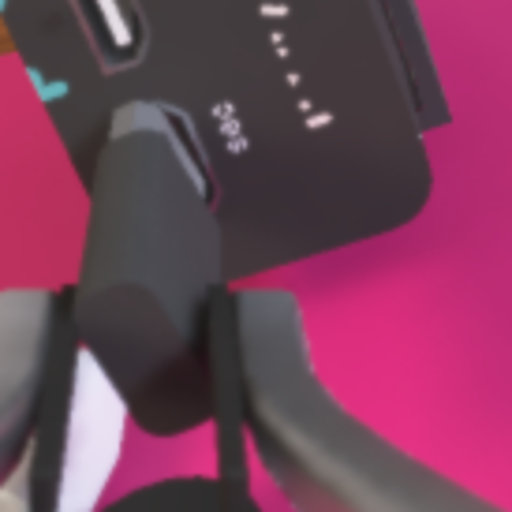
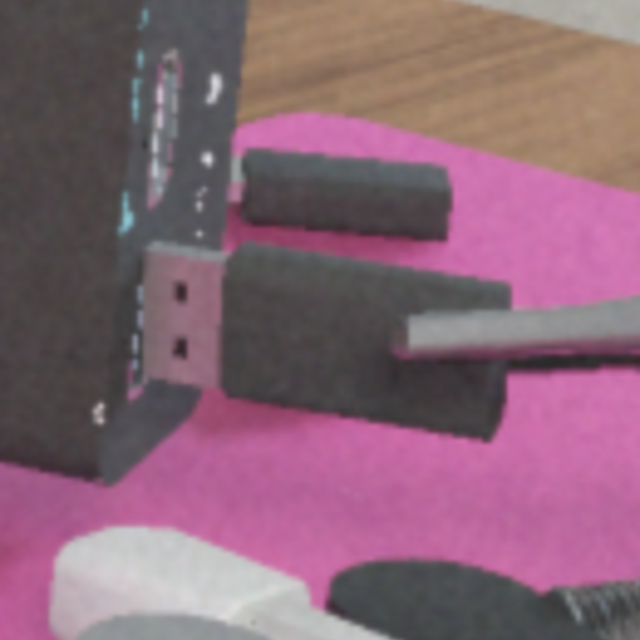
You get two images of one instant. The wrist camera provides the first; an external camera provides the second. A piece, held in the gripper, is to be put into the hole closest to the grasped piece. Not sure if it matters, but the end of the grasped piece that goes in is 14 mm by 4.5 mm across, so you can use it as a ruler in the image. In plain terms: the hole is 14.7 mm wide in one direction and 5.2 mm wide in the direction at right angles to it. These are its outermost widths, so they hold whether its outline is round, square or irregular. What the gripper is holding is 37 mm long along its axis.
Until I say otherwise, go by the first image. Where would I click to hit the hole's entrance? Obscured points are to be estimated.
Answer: x=177, y=162
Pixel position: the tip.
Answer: x=163, y=152
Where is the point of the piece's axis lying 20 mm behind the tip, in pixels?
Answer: x=155, y=253
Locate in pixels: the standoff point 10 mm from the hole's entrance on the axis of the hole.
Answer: x=176, y=213
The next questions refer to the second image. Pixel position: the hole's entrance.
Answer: x=145, y=320
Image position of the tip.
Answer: x=148, y=305
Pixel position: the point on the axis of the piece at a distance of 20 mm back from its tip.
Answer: x=335, y=335
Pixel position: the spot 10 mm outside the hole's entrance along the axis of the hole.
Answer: x=237, y=339
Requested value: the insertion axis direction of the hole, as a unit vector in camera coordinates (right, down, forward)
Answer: [-0.92, -0.17, 0.36]
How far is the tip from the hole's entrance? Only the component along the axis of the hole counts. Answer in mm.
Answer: 0 mm
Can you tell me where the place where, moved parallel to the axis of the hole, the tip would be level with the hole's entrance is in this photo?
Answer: x=144, y=304
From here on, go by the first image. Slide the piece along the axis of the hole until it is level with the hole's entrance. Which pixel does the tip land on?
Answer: x=164, y=150
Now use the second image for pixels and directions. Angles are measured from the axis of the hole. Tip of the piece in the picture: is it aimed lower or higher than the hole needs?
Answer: lower
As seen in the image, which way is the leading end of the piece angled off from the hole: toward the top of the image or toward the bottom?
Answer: bottom
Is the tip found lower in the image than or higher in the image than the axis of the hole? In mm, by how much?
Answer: 2 mm higher
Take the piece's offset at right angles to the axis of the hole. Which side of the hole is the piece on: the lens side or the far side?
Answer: the lens side
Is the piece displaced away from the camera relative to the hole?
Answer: No
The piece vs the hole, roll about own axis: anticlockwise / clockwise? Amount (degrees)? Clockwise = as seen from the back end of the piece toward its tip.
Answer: 7 degrees anticlockwise
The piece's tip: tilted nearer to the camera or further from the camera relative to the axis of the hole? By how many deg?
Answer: 1 degree further
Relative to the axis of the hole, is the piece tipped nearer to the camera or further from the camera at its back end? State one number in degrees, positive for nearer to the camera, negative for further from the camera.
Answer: 1
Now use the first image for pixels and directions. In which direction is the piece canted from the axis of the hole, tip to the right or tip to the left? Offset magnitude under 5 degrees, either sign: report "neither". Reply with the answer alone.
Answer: neither
